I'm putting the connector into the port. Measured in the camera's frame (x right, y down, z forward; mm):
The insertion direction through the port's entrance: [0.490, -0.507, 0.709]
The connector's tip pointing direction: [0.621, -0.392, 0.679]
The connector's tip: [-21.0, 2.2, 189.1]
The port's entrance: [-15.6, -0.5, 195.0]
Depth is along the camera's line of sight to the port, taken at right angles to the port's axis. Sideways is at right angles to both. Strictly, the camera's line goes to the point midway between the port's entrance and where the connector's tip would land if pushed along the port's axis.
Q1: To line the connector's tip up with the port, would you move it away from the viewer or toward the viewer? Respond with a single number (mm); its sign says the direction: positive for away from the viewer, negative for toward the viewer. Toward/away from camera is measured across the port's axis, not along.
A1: 0
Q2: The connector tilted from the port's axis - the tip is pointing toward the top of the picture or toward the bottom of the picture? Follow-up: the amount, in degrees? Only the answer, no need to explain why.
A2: Down, 10°
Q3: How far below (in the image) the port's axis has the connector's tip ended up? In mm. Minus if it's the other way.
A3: -2
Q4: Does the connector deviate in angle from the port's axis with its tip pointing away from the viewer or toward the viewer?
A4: Toward
